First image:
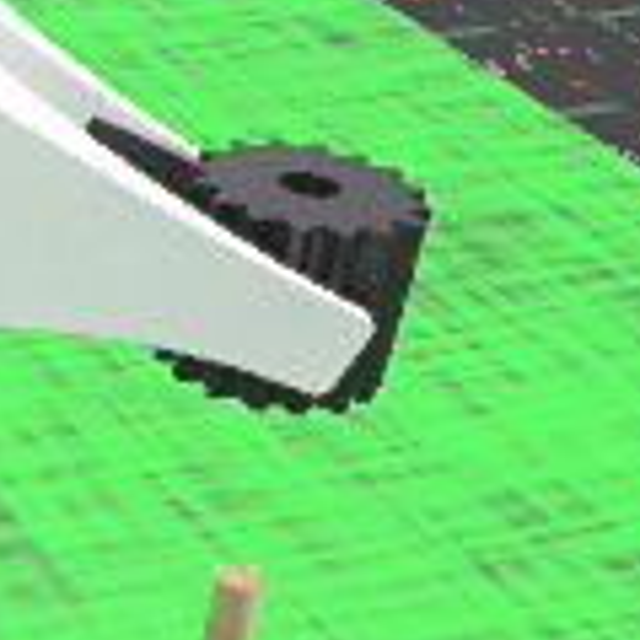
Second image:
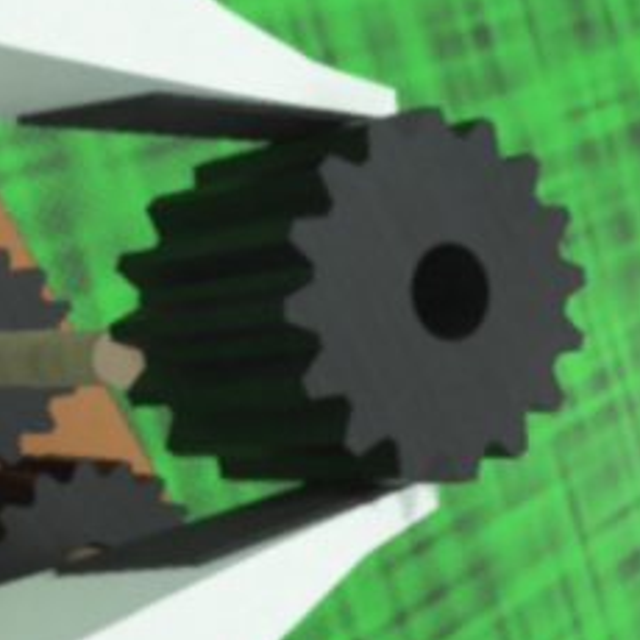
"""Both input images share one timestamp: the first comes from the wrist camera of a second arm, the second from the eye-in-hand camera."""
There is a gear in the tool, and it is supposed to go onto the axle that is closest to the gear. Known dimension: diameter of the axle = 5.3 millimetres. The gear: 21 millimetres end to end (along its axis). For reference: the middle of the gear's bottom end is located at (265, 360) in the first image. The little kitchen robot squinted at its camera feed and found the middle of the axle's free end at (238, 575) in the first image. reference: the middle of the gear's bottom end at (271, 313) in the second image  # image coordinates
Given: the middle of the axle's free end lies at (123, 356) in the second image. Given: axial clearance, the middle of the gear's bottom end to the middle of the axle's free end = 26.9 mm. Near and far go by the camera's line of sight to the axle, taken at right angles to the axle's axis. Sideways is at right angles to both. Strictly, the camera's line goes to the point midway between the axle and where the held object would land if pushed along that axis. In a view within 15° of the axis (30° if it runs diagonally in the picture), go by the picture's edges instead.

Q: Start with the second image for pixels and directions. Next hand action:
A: Swing the gear's back end 2.3 degrees toward the bottom of the picture and 2.6 degrees toward the viewer, pivoting on its leading end. Move the gear 3.0 mm toward the bottom of the picture and 1.2 mm away from the viewer. Then guide it straight on.
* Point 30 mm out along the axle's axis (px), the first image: (287, 350)
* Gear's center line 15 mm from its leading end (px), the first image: (296, 237)
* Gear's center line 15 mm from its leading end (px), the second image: (394, 298)
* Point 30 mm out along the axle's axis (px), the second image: (307, 352)
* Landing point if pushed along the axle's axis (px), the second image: (110, 322)
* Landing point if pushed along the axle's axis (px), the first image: (222, 560)

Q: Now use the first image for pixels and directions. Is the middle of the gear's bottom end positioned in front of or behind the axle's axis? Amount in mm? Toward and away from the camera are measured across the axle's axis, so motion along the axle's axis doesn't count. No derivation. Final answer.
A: Behind, 2.5 mm
